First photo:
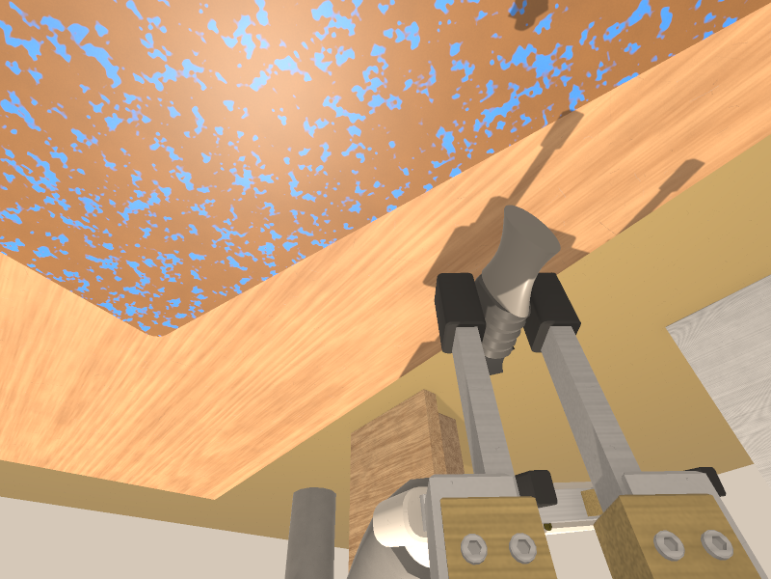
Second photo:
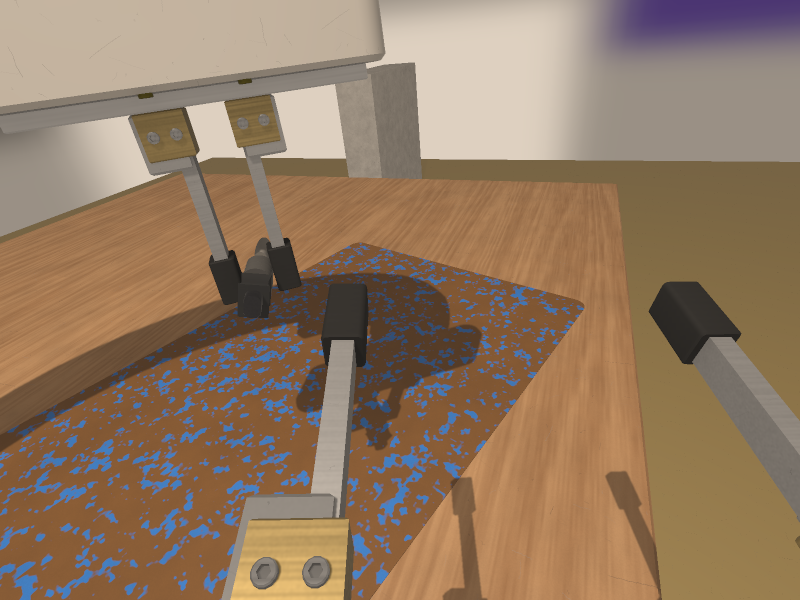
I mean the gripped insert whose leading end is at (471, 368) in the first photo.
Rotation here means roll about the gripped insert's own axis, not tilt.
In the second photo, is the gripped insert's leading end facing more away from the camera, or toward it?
toward
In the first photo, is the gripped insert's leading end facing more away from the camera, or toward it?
away
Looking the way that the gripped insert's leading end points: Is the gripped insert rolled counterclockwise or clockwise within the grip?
counterclockwise
